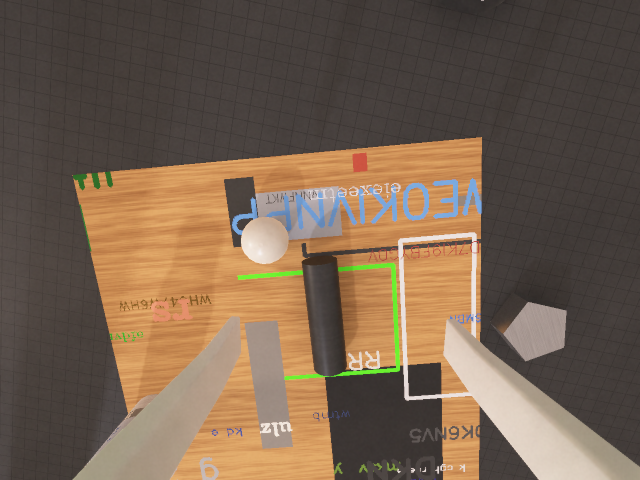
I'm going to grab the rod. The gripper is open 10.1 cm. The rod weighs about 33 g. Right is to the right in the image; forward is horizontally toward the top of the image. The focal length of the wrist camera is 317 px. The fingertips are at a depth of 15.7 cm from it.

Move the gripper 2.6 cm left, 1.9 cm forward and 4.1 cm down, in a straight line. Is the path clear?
Yes.

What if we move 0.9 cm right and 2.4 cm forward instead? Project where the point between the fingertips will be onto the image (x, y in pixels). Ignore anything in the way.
[361, 291]

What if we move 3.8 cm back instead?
[341, 404]
